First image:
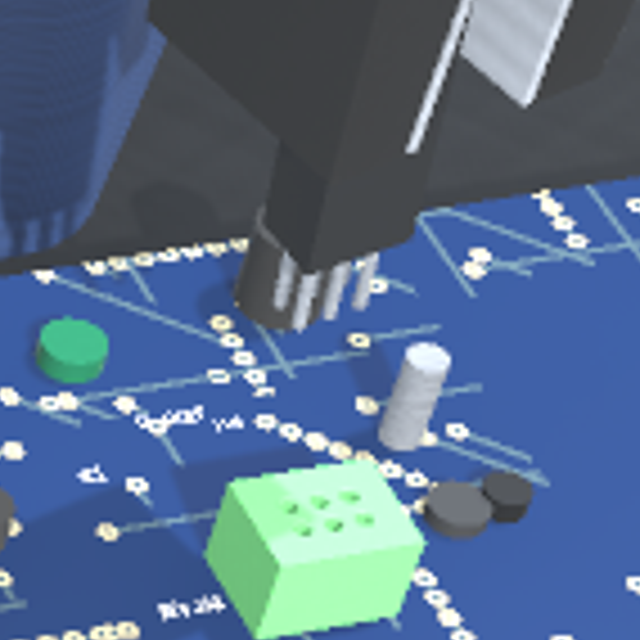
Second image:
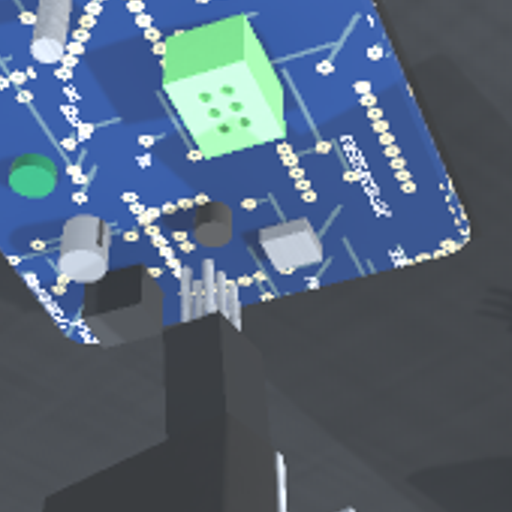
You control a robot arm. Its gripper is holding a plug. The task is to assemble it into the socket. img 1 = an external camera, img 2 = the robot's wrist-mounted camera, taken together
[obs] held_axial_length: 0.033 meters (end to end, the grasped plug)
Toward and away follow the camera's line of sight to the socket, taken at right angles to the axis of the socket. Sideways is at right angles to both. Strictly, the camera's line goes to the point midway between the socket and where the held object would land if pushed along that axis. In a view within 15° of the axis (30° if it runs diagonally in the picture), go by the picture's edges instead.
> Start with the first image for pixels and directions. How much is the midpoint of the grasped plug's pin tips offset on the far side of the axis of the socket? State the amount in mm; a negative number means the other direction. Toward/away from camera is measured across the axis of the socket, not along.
0

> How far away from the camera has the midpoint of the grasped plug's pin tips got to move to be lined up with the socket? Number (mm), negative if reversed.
0

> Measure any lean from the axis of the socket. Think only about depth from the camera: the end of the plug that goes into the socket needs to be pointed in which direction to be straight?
Toward the camera

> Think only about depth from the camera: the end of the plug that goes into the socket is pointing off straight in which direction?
Away from the camera

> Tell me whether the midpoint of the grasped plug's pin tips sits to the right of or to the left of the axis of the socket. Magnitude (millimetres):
5 mm left

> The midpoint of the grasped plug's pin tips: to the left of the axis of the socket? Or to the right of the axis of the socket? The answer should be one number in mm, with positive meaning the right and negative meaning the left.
-5

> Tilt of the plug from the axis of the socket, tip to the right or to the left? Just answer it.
right

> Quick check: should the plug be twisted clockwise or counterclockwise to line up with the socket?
clockwise
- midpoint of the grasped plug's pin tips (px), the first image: (319, 304)
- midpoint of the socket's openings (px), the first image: (326, 511)
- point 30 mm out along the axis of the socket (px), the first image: (435, 205)
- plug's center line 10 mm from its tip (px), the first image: (343, 202)
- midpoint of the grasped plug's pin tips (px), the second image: (209, 278)
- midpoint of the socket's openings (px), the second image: (224, 111)
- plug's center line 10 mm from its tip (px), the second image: (214, 368)
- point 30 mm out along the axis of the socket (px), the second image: (224, 338)
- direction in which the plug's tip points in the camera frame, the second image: [-0.04, -0.67, 0.74]
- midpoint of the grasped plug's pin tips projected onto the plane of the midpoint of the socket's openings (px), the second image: (211, 145)
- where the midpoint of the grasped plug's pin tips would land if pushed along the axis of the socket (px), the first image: (256, 490)
